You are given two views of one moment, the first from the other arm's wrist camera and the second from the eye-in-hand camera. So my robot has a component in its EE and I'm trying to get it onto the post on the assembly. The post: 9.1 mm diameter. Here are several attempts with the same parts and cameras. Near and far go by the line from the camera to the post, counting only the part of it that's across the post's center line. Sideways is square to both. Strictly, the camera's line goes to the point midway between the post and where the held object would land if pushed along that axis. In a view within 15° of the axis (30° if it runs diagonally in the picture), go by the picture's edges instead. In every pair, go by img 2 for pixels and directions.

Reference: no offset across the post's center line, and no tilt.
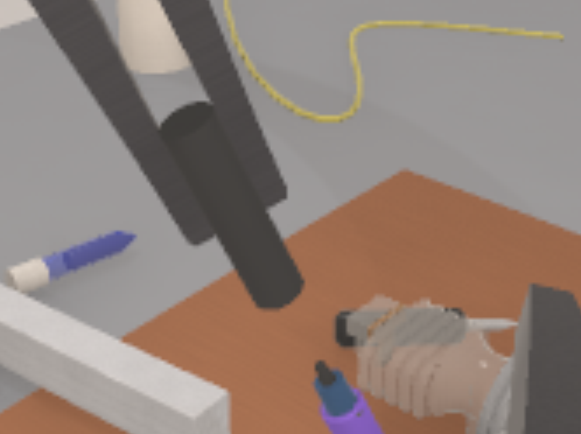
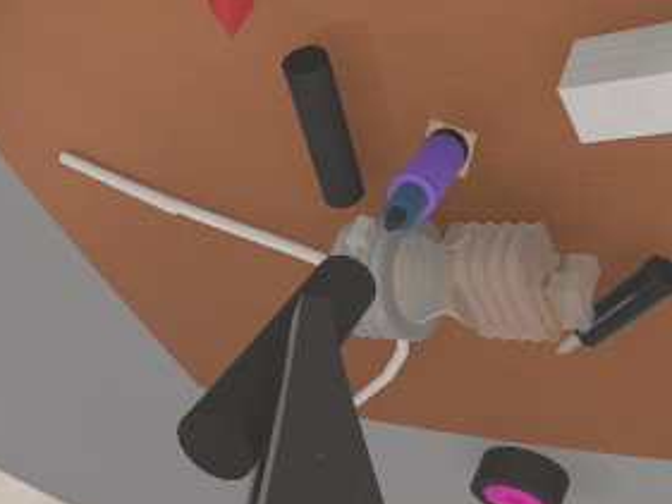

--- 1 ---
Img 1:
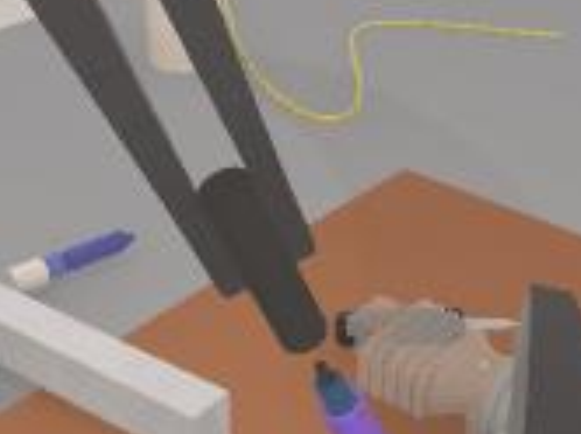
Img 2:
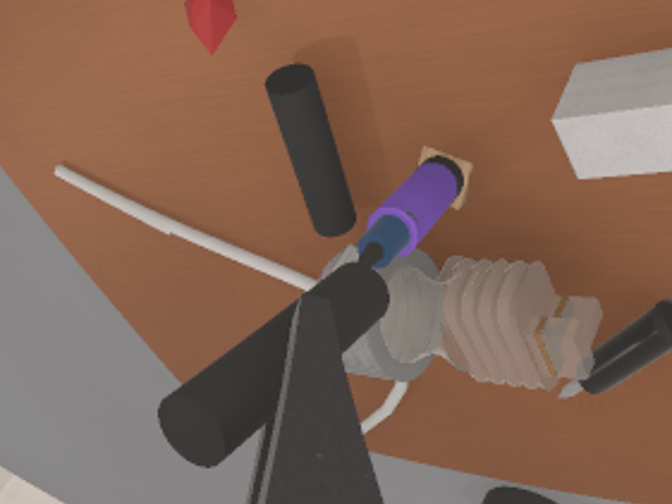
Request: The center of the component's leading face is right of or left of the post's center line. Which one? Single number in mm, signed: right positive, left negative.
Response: +3.5
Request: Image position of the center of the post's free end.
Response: (362, 264)

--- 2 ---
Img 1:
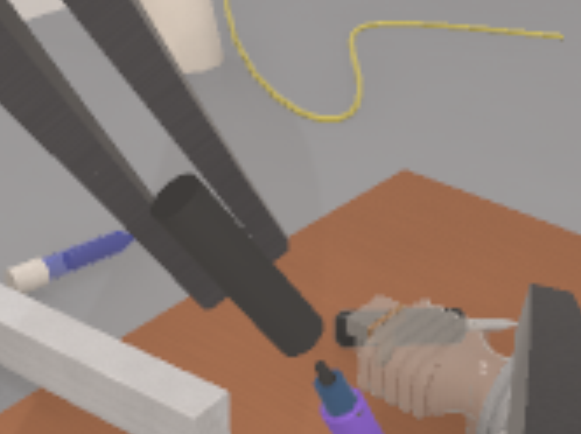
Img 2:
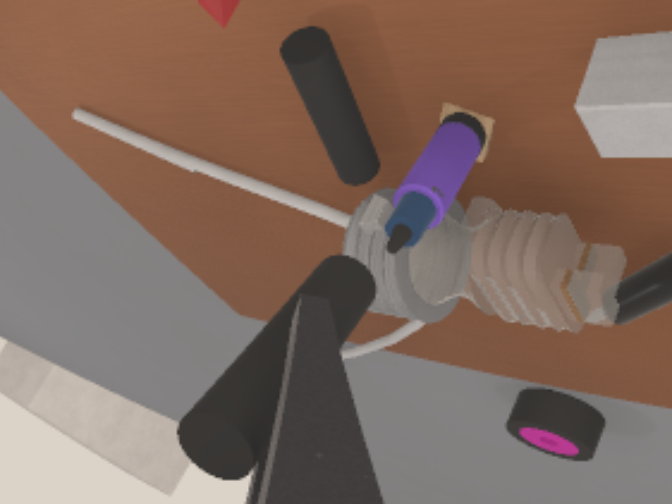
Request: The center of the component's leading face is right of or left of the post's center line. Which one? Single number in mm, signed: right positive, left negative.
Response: -4.1
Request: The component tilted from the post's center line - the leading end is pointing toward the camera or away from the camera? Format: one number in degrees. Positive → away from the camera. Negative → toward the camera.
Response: +10
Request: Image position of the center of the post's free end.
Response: (391, 249)
